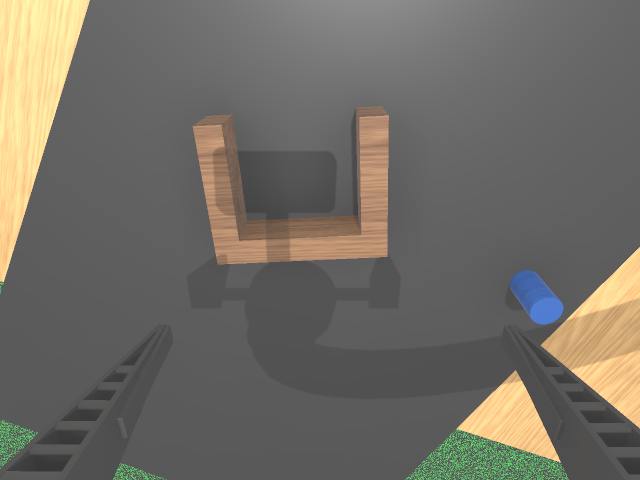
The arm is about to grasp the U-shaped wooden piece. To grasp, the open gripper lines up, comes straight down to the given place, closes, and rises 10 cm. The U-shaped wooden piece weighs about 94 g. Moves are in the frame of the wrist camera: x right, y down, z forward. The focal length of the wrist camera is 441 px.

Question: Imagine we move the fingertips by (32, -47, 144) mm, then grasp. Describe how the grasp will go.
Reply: The fingers miss it, and close on air.

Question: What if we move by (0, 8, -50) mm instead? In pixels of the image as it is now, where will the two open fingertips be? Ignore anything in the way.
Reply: (89, 425) and (605, 427)

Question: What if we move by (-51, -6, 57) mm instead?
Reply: (99, 292) and (331, 292)
